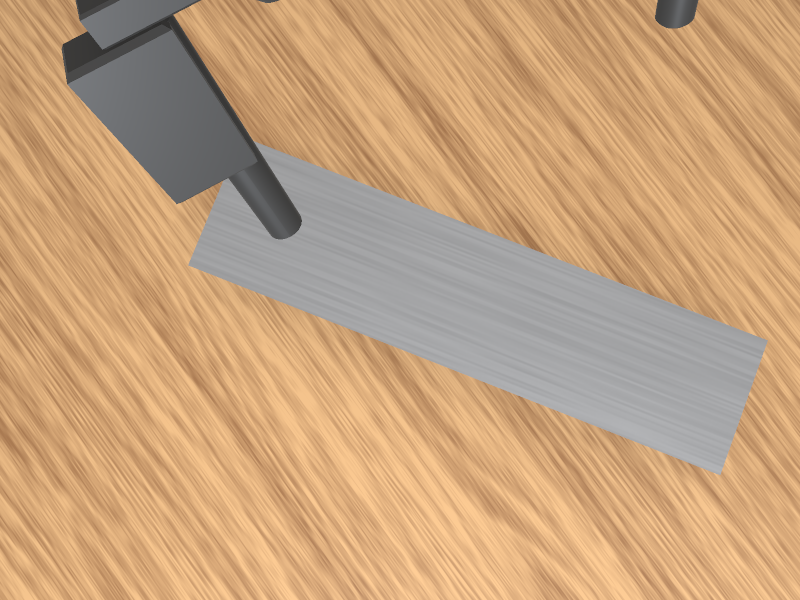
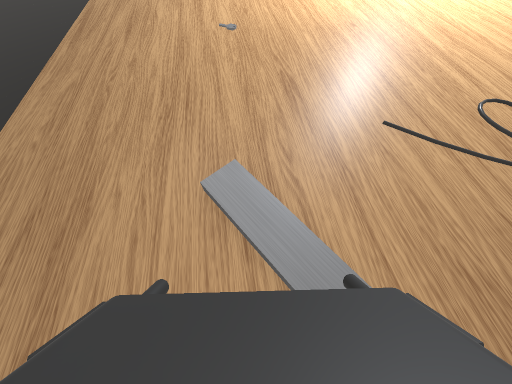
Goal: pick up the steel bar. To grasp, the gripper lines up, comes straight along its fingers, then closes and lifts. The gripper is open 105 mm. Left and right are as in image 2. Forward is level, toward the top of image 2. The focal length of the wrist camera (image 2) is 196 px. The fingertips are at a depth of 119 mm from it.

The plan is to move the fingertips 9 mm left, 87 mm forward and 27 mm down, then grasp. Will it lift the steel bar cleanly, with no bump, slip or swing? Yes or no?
No

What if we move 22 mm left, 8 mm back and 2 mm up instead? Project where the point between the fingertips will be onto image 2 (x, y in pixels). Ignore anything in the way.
[218, 298]

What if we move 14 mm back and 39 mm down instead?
[256, 308]

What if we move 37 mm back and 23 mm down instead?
[256, 352]

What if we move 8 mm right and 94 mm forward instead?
[265, 161]
